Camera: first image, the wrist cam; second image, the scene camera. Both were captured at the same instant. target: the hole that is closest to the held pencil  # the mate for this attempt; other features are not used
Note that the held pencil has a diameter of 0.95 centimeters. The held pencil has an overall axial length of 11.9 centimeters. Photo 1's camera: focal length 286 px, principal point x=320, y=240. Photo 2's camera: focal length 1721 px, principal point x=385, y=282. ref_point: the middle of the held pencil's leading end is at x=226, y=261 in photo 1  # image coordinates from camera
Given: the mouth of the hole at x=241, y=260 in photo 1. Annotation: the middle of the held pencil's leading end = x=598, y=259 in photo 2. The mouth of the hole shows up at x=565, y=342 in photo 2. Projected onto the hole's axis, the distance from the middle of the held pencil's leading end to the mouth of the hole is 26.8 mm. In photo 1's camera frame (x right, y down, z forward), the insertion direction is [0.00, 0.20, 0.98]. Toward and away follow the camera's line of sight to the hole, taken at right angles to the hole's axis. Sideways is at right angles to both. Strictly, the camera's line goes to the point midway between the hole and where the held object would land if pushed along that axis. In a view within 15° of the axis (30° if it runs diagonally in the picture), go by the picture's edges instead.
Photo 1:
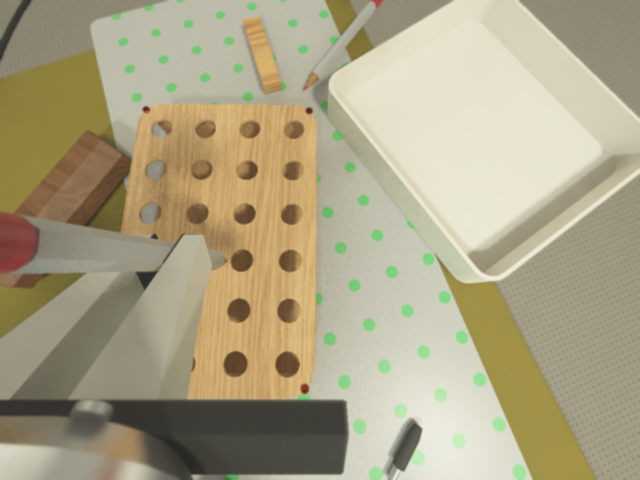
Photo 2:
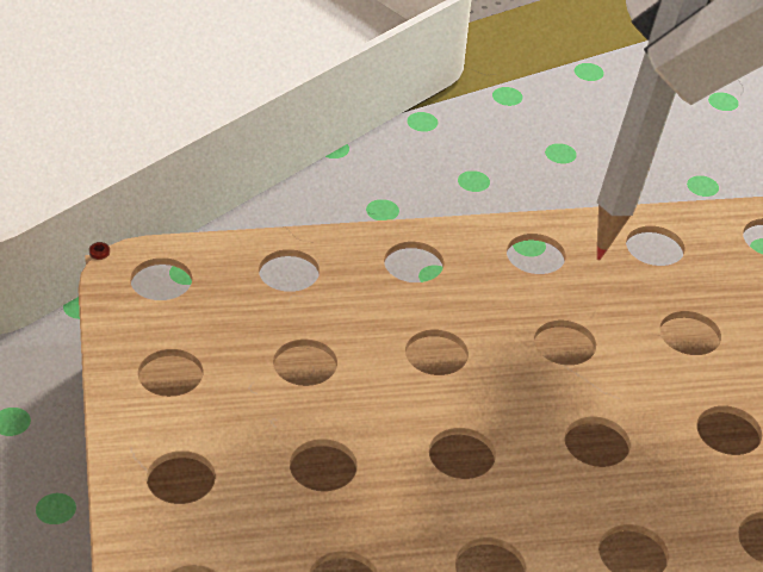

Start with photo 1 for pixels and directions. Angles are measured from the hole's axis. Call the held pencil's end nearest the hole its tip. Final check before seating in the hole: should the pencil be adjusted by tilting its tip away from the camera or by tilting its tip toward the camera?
It should be adjusted by tilting its tip 3° toward the camera.

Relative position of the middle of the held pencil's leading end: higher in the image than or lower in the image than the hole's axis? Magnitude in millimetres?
Lower, 4 mm

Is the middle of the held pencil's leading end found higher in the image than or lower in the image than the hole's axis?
Lower
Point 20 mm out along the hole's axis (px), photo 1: x=232, y=255
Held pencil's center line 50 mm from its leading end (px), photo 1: x=182, y=257
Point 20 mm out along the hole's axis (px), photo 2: x=576, y=280
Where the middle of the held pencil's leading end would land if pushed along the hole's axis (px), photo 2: x=581, y=342
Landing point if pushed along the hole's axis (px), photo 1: x=240, y=266
